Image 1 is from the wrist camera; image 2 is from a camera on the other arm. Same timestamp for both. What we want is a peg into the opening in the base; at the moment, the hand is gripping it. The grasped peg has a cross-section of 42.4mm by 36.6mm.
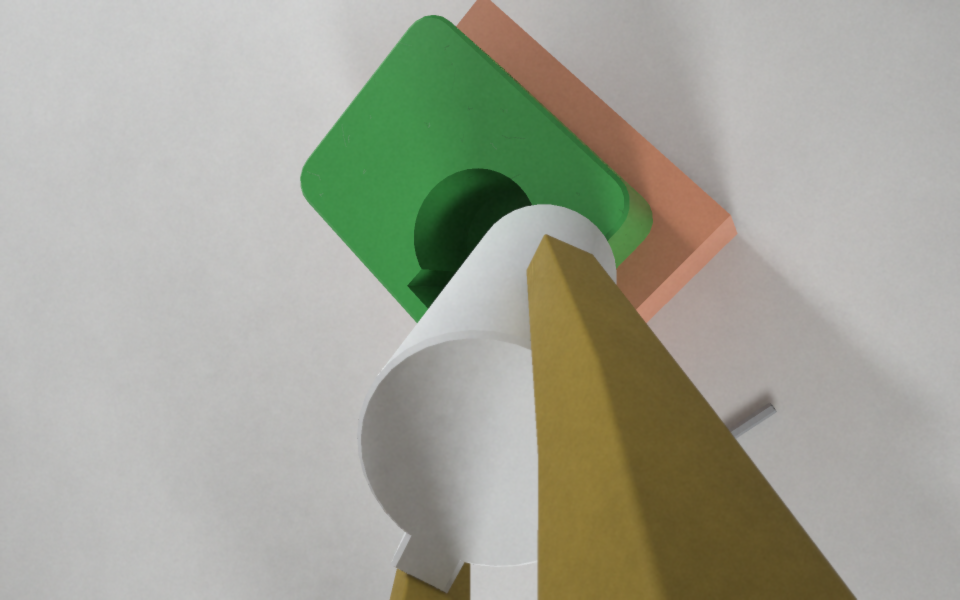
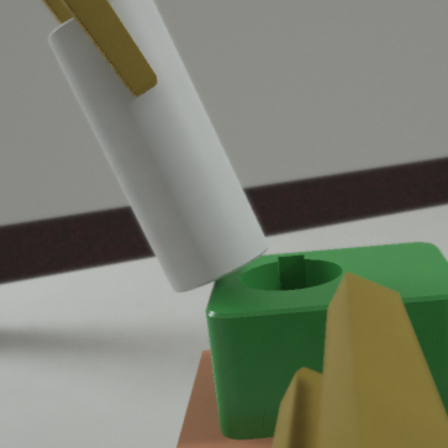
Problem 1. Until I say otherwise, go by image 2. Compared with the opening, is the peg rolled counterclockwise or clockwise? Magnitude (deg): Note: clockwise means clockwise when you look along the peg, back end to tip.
15 degrees counterclockwise

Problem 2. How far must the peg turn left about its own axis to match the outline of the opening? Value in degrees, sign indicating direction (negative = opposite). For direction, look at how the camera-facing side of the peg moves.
15

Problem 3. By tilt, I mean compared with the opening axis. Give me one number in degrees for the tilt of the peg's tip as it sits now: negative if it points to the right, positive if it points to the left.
-19°

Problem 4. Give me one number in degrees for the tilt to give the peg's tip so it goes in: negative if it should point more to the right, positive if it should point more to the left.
+19°

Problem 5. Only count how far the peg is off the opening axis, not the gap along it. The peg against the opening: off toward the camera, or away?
toward the camera

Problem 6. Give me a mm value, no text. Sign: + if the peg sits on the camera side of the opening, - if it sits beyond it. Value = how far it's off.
6.0

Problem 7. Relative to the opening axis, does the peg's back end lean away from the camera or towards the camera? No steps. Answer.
Away

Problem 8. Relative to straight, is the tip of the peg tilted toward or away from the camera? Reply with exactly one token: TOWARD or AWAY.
TOWARD
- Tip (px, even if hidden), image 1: x=544, y=274
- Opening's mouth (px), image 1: x=473, y=235
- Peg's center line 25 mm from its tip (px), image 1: x=534, y=304
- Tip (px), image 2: x=222, y=269
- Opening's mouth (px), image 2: x=291, y=274
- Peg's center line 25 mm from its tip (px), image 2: x=190, y=204
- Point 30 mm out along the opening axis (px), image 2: x=283, y=192
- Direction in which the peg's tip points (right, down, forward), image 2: [0.41, 0.89, 0.18]
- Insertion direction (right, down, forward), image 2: [0.08, 0.96, 0.27]
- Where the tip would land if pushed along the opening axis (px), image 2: x=224, y=286
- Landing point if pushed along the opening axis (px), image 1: x=550, y=274

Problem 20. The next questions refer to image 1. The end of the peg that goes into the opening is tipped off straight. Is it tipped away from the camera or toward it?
away

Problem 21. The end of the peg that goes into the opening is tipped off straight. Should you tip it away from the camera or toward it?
toward
